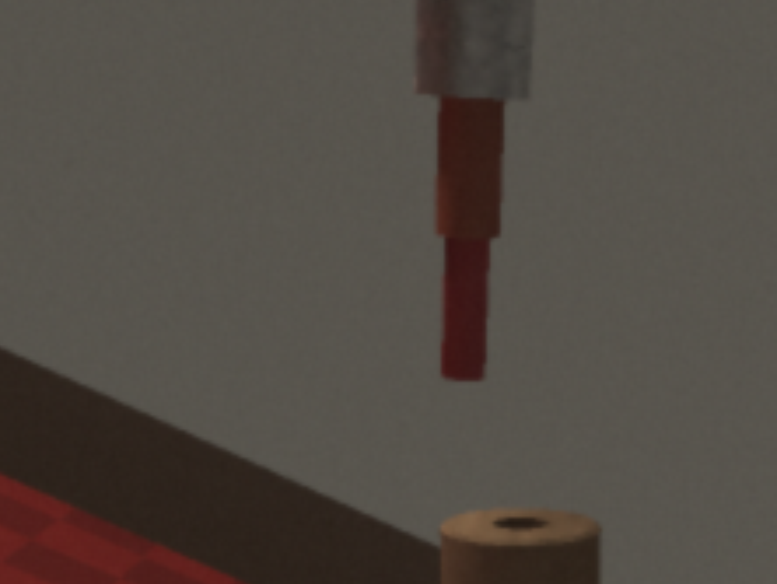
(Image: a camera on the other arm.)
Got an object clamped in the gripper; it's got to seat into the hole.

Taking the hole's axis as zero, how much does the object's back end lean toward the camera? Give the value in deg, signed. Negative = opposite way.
3.3
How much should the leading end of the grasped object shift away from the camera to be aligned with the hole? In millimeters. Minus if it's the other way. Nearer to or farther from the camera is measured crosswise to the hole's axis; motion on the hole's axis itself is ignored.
-25.2
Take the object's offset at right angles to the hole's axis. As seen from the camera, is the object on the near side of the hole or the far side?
far
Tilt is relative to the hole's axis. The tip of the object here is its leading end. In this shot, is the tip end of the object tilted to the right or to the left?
It's tilted to the left.
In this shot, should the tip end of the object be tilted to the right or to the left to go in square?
It should be tilted to the right.
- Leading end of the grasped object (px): (463, 377)
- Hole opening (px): (520, 523)
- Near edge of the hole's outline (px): (521, 529)
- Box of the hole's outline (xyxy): [492, 517, 548, 529]
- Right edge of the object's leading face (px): (485, 378)
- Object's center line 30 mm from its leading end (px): (473, 56)
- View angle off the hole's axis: 78.2°
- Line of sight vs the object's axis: 80.0°
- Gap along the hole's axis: 10.0 mm
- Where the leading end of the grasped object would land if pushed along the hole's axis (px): (464, 474)
